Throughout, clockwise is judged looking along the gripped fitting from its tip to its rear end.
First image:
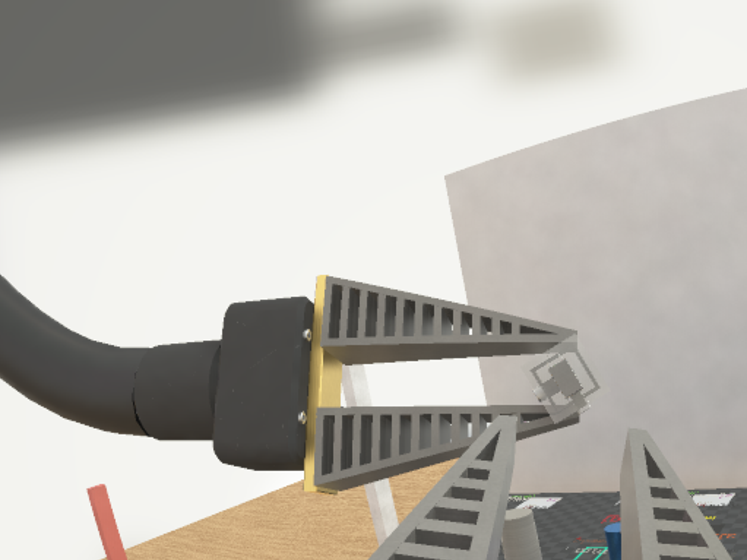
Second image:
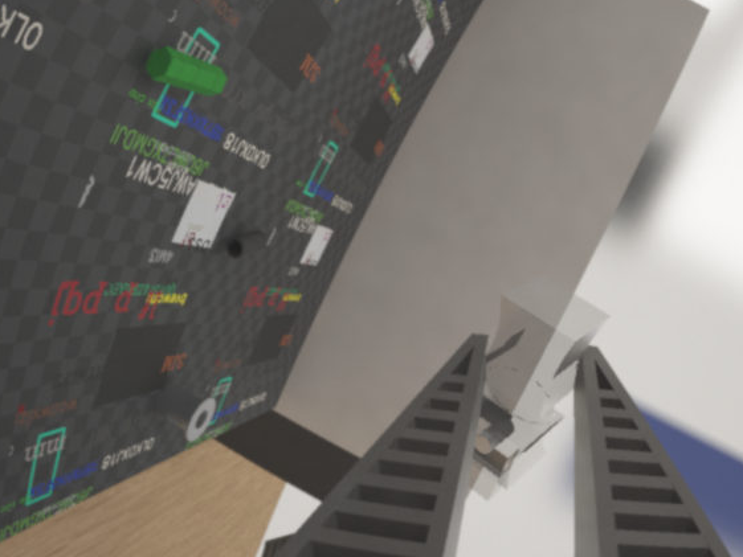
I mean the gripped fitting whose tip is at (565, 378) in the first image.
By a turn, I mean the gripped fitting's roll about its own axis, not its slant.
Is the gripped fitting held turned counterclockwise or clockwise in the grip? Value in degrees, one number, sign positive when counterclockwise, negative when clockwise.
29.9

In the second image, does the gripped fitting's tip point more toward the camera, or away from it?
Away
